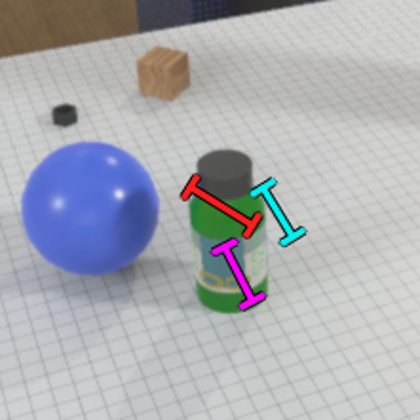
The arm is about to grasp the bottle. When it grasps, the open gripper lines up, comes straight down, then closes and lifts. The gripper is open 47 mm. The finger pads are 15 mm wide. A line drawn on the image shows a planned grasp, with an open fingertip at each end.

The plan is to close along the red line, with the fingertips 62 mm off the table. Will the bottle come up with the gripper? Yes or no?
Yes
